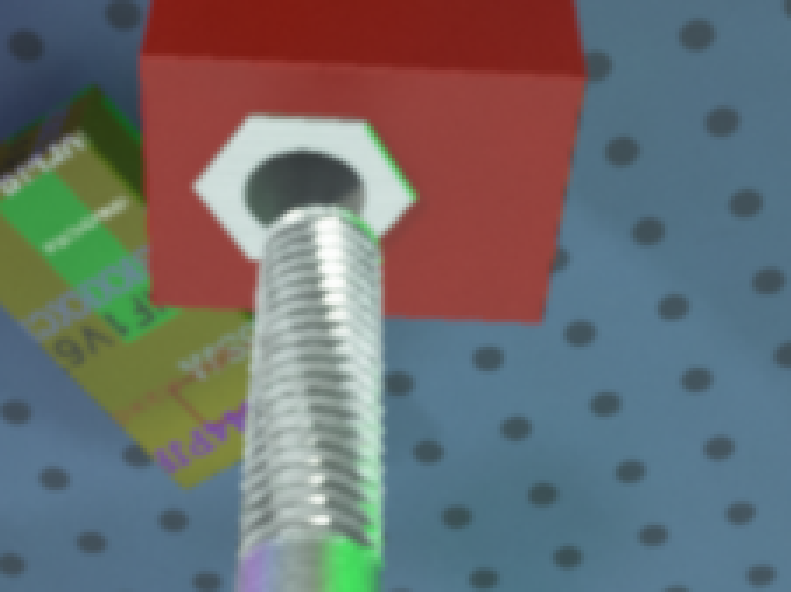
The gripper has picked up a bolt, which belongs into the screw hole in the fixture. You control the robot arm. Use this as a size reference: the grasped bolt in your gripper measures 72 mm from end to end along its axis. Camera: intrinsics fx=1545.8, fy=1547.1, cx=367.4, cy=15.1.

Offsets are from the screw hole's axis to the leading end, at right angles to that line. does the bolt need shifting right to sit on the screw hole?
no

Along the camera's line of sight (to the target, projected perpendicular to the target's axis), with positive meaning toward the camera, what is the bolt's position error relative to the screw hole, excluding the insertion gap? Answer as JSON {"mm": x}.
{"mm": 6.5}

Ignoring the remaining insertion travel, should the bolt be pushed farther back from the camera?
Yes.

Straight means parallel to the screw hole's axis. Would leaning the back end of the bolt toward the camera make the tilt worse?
Yes
